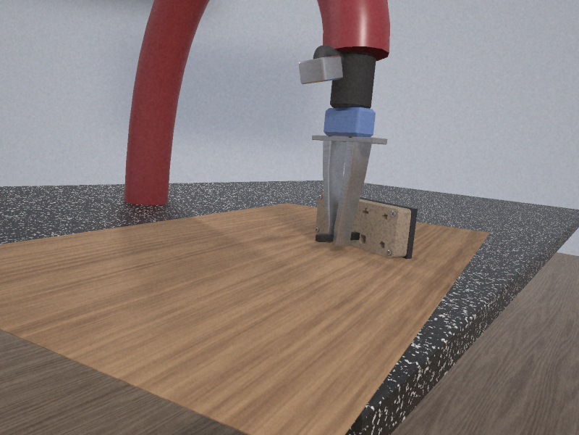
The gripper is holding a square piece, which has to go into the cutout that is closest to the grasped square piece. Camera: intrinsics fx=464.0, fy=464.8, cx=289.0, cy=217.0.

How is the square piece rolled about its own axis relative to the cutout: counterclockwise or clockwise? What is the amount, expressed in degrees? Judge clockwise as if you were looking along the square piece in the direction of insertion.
Can't tell exactly from this view: somewhere between 32 degrees clockwise and 16 degrees counterclockwise. A closer look or another angle would help.

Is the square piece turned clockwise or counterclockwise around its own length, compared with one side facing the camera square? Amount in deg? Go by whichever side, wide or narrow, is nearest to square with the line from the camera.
Unclear from this view: somewhere between 39 degrees clockwise and 9 degrees counterclockwise. A closer look or another angle would help.

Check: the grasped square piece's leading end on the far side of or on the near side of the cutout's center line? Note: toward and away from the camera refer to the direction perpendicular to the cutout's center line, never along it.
far side

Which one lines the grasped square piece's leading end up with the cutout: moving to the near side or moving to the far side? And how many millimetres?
near side, 7.2 mm

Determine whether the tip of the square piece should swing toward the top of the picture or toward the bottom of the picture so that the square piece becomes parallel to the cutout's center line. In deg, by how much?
0 degrees

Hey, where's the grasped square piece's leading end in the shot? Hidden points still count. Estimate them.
(357, 235)

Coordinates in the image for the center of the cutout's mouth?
(362, 239)

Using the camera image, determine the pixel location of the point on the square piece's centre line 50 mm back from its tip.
(325, 237)

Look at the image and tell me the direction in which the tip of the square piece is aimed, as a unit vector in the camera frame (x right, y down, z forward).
[0.82, -0.02, 0.58]

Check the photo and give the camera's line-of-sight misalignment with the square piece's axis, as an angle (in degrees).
47 degrees

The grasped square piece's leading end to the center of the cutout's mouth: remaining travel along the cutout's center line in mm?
1.1 mm

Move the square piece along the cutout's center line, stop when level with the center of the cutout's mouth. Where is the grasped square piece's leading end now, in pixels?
(358, 235)

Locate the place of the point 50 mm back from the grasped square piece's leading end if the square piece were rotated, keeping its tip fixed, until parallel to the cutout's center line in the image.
(324, 237)
